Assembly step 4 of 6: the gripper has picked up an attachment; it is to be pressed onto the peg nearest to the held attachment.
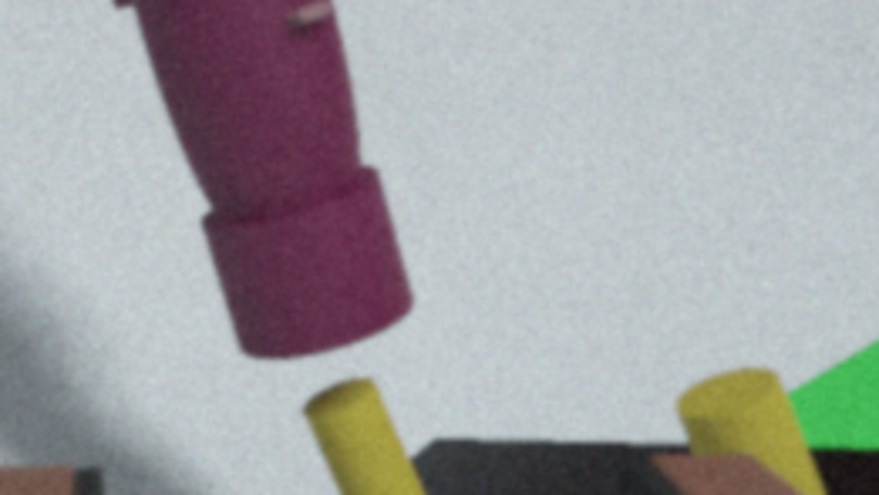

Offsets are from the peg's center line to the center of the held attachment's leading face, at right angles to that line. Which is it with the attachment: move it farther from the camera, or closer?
Move it farther from the camera, 5.6 mm.
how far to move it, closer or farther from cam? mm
farther, 5.6 mm
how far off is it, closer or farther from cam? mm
closer, 5.6 mm
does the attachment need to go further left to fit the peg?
yes
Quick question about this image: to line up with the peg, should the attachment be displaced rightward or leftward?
It should be displaced leftward.
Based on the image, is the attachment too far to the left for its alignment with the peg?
No
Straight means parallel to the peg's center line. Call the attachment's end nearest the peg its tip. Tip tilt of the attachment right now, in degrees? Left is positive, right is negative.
+7°
